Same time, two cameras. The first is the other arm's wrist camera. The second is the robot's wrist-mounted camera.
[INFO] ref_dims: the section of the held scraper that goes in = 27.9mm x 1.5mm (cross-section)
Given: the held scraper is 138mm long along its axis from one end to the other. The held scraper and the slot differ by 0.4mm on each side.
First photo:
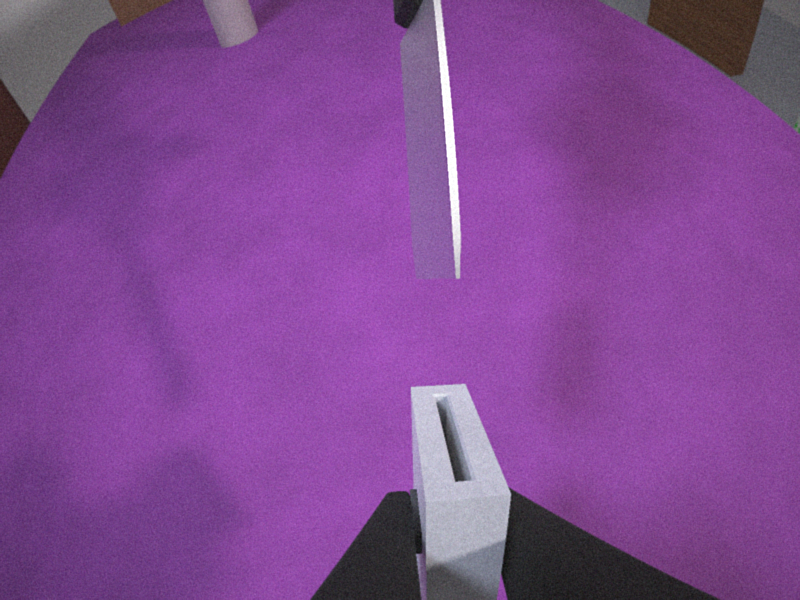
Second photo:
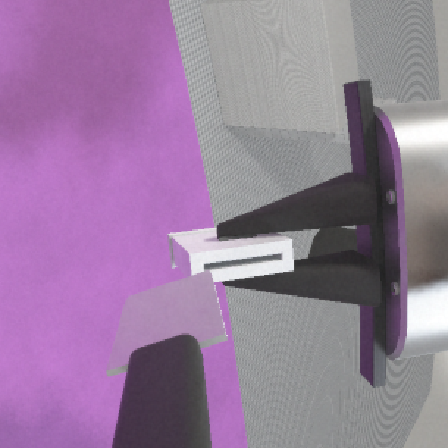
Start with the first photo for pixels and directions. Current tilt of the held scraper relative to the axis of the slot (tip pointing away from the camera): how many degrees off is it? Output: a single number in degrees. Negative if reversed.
-9
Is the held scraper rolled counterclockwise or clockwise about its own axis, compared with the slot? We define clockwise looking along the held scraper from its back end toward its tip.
counterclockwise
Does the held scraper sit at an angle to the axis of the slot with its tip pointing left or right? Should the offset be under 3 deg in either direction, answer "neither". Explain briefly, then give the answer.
Tip at (435, 278)
50 mm back along its center line: (421, 66)
If it were straight, that would be at (427, 52)
The difference has a component of 7.3 px left
At about 4.44 px/mm, that's 7.3 / 4.44 = 1.6 mm
Its back end leans asin(1.6 / 50) = 2° that way, so its tip points right
Final answer: neither
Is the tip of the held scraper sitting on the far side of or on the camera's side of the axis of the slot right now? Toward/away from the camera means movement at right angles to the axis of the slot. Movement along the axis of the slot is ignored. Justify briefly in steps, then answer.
The first photo: tip at (435, 278), slot at (450, 430)
The second photo: tip at (169, 284), slot at (243, 262)
Let g be the gap along the axis, d the offset away from the first photo's camera, and s the offset to the right in the first photo
s ≈ -2.7 mm
In the first photo it looks 32.4 mm out along the axis: 0.87 g + 0.49 d + 0.01 s = 32.4
In the second photo it looks -15.3 mm out along the axis: 0.32 g - 0.78 d - 0.53 s = -15.3
Solving: g = 20.5 mm, d = 29.8 mm
Final answer: far side
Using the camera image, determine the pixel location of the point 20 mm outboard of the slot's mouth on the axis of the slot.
(450, 314)
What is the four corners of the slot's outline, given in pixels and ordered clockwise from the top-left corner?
(434, 394), (446, 394), (472, 478), (455, 480)
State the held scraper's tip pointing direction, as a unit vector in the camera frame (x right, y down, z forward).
[0.05, 1.00, 0.06]
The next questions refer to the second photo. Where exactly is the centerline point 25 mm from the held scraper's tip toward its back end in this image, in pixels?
(168, 306)
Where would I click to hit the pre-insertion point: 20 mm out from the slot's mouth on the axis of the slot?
(259, 273)
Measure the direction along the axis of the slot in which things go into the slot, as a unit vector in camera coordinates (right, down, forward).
[0.00, -0.13, 0.99]
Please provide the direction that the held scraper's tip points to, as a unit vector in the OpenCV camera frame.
[0.16, -0.16, 0.97]
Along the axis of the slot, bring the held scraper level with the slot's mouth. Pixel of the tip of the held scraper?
(160, 271)
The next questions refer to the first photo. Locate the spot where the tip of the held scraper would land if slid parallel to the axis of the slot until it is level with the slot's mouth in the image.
(436, 366)
